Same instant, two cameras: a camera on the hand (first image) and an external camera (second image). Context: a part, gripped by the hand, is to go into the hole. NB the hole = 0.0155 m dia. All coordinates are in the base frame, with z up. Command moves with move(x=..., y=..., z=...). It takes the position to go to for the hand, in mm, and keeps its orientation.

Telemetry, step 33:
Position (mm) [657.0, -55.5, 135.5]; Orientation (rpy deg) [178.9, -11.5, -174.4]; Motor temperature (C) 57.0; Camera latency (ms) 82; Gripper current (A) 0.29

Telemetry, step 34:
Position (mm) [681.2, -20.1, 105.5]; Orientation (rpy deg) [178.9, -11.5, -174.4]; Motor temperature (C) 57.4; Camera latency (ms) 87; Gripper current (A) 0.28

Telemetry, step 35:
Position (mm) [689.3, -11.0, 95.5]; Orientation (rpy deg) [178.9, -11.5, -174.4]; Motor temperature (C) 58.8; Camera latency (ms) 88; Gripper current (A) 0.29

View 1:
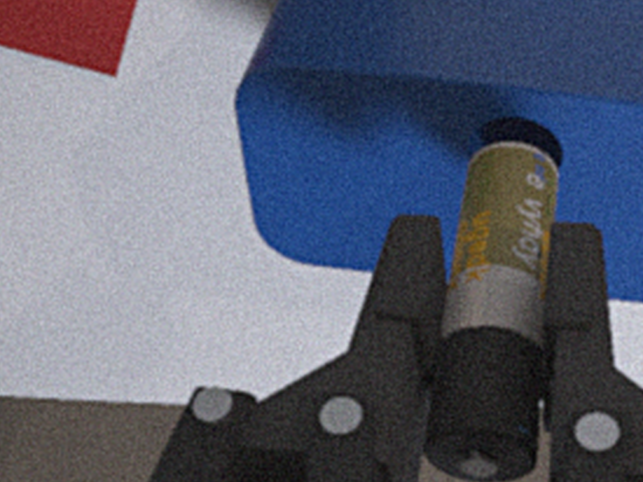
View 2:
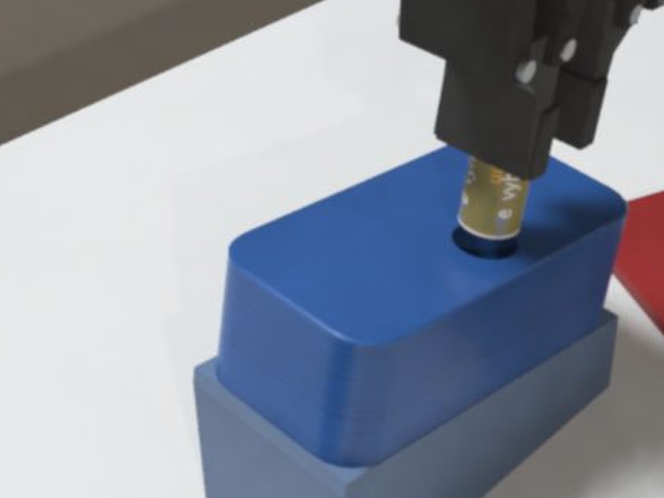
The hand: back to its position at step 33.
move(x=657.0, y=-55.5, z=135.5)
